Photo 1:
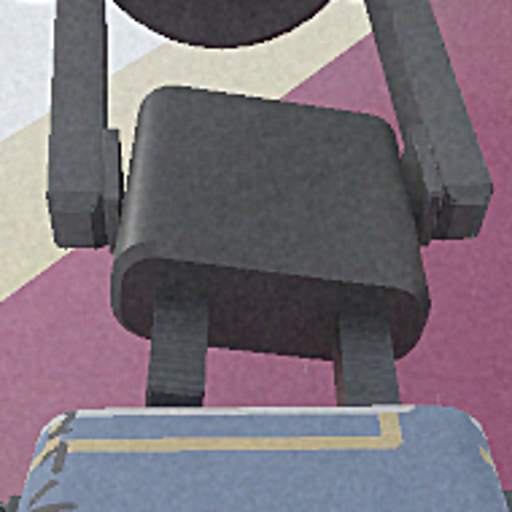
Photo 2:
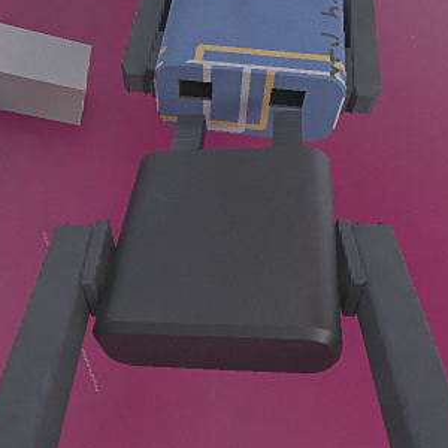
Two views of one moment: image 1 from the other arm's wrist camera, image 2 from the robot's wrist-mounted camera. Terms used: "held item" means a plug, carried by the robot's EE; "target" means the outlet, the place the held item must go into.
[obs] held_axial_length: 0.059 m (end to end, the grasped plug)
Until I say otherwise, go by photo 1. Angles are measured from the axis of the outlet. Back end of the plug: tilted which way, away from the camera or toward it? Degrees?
Toward the camera, 7.9°
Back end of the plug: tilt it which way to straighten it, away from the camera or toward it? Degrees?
Away from the camera, 7.9°
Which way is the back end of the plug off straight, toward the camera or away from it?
Toward the camera, by 7.9°.
